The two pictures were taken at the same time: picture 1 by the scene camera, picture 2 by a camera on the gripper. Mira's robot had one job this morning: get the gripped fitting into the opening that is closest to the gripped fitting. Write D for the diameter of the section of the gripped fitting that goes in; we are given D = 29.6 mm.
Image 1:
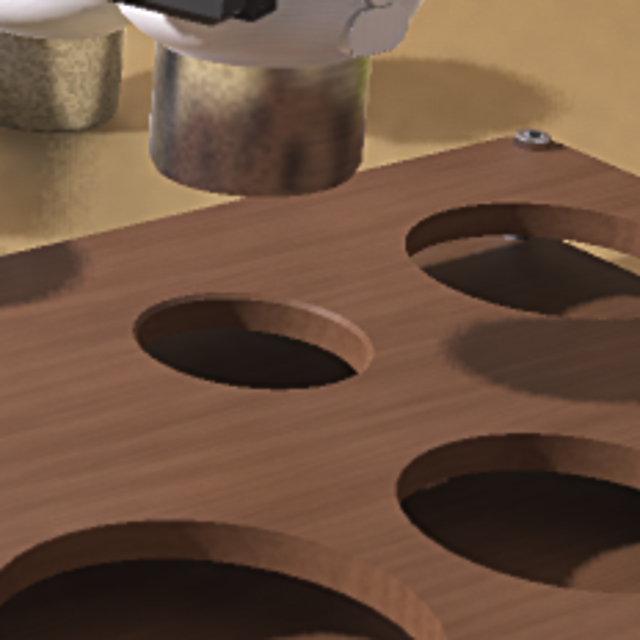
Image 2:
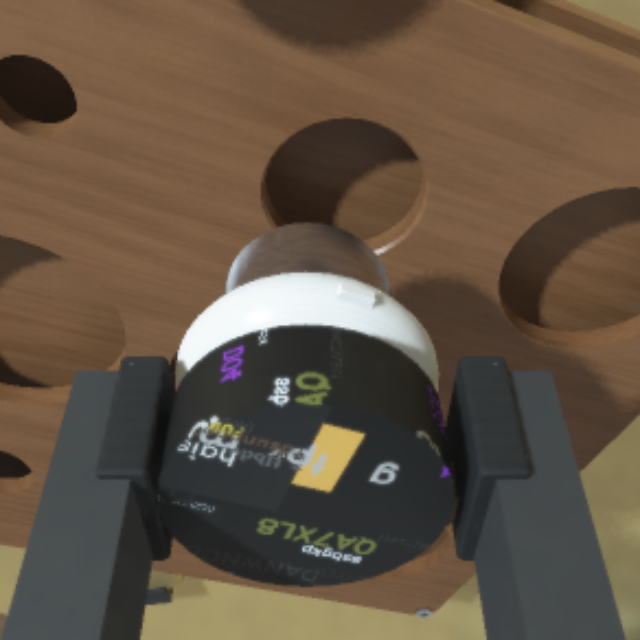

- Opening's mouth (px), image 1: (252, 339)
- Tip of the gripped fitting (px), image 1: (254, 164)
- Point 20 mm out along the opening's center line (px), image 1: (270, 210)
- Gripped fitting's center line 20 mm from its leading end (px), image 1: (265, 23)
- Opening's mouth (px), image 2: (344, 195)
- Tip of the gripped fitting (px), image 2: (307, 287)
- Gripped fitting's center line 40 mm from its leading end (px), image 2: (306, 454)
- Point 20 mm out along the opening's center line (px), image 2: (347, 255)
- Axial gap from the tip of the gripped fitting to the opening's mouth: 29.2 mm
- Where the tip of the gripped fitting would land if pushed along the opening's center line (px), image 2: (308, 195)
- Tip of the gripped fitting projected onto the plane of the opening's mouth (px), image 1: (229, 355)

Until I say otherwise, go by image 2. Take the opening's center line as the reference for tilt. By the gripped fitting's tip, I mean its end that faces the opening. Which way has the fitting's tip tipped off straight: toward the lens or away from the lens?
Away from the lens, by 4°.

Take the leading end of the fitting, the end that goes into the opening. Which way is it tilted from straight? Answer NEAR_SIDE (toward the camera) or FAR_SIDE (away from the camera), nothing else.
FAR_SIDE

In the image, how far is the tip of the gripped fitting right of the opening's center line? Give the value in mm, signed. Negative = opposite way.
-7.5

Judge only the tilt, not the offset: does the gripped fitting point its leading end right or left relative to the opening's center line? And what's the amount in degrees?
0°

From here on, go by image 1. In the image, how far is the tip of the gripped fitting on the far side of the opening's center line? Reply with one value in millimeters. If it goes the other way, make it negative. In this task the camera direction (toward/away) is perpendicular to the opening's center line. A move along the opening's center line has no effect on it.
-6.9

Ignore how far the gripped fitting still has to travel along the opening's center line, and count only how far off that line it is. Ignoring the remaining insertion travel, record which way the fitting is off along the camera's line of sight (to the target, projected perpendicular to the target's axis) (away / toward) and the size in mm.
Toward, 6.9 mm
